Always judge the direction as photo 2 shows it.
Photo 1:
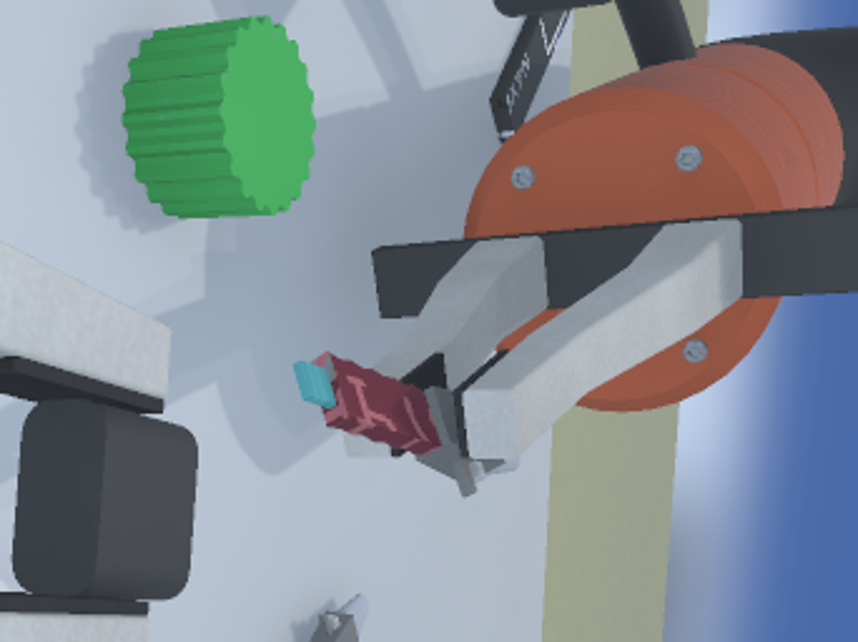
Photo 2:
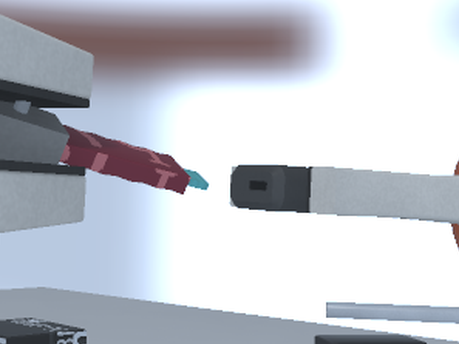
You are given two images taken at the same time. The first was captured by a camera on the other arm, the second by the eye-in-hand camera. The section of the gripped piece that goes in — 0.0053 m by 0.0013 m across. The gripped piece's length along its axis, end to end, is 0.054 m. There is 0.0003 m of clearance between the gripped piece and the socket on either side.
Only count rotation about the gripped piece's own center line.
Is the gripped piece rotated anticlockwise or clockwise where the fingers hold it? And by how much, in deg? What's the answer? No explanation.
25 deg clockwise

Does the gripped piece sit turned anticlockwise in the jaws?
no
